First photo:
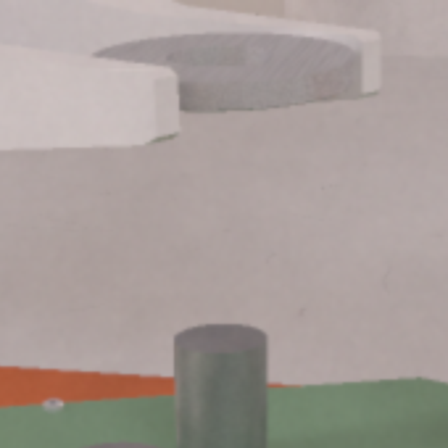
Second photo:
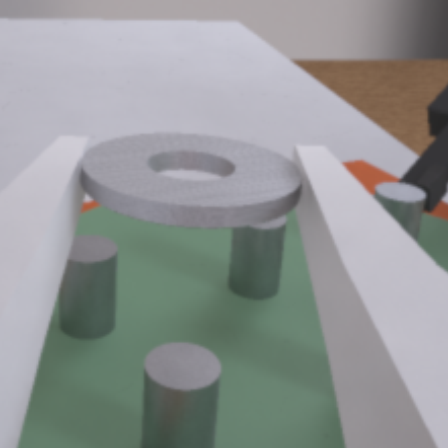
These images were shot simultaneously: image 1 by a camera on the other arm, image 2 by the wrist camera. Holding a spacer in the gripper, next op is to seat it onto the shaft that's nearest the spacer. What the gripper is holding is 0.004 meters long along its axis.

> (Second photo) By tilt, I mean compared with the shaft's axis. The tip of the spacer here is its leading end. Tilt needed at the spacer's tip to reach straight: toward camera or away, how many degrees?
Away, 2.5°
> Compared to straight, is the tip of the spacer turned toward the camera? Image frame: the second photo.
Yes
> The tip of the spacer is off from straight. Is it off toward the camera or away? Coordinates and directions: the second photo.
toward
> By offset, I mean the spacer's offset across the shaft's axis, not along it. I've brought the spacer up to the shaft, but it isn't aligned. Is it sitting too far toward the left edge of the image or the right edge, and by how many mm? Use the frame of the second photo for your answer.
The left edge, 0.9 mm
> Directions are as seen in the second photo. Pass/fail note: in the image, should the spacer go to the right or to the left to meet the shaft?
To the right
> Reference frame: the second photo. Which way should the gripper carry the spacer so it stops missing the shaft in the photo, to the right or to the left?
It should carry it to the right.
